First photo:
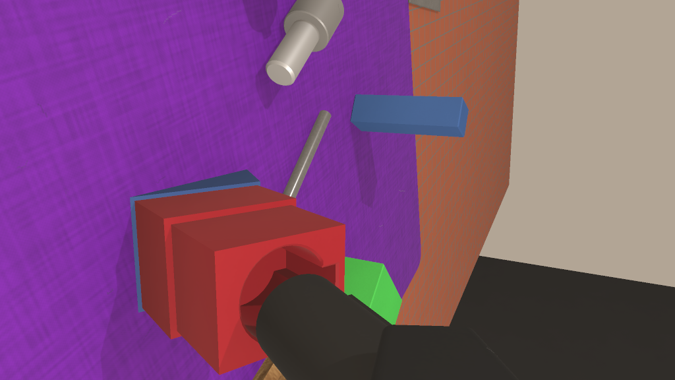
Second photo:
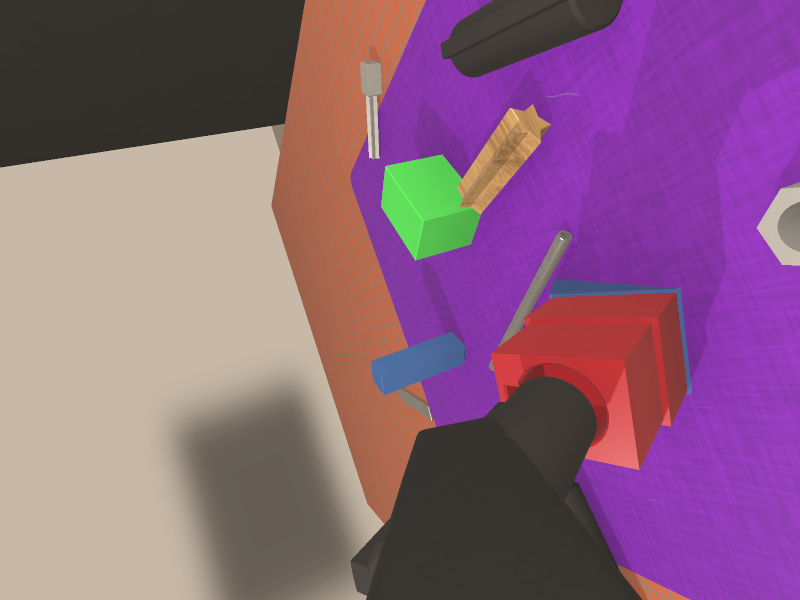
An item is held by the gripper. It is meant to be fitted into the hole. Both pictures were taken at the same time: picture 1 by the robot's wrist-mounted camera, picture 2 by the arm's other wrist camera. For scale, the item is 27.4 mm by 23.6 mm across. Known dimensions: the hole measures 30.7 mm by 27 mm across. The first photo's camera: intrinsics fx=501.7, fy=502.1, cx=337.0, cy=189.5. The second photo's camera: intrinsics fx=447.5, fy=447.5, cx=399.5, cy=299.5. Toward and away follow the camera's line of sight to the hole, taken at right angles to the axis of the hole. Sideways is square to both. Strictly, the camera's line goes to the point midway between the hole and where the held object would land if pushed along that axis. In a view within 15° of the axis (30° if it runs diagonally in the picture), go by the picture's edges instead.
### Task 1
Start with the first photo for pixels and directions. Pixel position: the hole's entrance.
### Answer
(286, 294)

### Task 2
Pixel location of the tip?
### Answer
(297, 315)

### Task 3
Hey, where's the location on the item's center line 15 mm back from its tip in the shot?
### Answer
(326, 344)

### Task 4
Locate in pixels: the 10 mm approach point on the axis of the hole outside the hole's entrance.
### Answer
(307, 308)

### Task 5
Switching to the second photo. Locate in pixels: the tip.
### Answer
(553, 413)

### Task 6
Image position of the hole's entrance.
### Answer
(559, 406)

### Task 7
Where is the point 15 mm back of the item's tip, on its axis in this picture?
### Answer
(535, 439)

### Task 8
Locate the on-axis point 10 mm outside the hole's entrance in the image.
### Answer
(545, 423)

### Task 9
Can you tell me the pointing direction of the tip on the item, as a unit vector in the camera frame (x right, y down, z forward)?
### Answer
[0.57, -0.24, 0.79]

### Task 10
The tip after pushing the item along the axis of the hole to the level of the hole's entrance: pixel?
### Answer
(564, 400)

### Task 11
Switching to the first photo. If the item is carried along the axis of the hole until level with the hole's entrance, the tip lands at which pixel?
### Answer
(280, 304)

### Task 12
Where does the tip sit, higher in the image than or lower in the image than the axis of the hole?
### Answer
Lower

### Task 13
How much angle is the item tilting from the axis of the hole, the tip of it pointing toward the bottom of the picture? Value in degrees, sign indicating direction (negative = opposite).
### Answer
-7

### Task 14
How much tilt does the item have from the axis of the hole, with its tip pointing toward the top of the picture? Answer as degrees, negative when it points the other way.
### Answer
7

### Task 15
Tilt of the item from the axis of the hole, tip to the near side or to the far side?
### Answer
Far side

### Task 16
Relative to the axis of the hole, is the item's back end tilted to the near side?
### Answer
Yes
